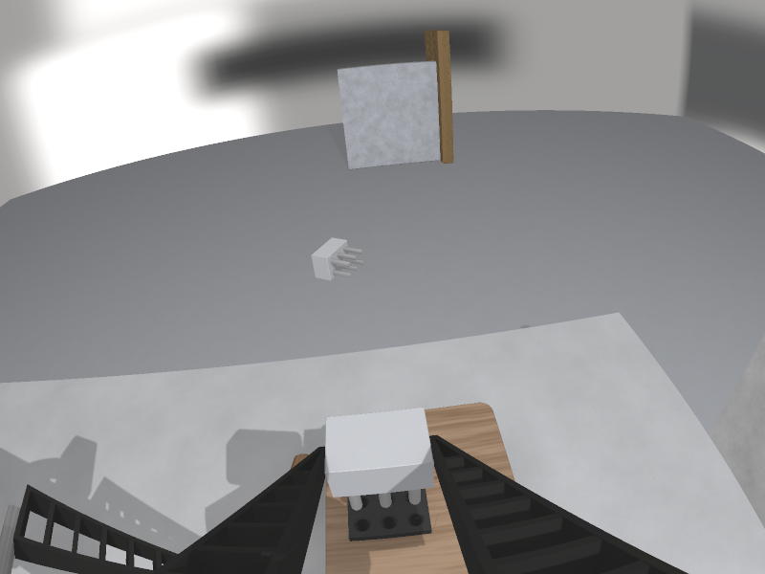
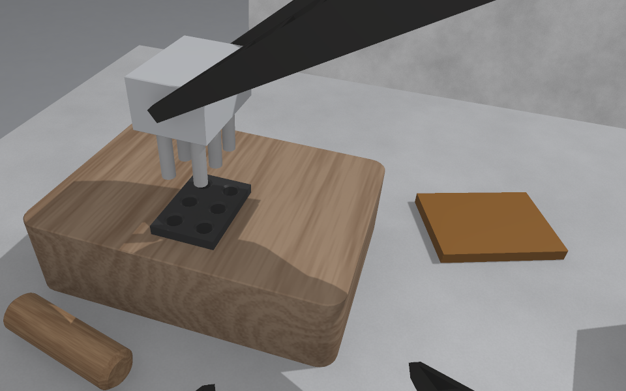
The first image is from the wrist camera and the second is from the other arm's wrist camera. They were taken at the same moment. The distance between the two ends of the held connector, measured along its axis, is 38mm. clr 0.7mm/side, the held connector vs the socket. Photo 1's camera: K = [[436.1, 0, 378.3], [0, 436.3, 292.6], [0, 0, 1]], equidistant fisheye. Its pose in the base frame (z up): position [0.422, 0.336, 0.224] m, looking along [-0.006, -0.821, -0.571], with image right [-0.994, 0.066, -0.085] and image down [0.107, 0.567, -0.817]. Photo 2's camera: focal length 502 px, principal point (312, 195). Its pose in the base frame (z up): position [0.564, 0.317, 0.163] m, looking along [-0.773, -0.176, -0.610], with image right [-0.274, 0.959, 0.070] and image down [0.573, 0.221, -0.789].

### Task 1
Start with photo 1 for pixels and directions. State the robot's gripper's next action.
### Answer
It's lined up and straight, so push it straight in.
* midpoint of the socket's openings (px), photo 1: (388, 510)
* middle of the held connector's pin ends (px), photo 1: (384, 490)
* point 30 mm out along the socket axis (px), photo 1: (382, 478)
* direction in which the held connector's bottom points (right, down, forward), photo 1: [0.08, 0.82, 0.57]
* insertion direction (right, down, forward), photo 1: [0.08, 0.82, 0.57]
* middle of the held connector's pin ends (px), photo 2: (200, 161)
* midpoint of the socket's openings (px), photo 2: (203, 203)
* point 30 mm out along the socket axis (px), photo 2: (198, 137)
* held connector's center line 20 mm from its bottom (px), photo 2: (196, 112)
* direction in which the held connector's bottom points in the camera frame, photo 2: [-0.07, 0.79, 0.61]
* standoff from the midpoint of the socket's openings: 19.9 mm
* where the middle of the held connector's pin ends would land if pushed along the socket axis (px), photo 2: (203, 204)
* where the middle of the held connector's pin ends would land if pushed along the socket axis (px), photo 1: (388, 511)
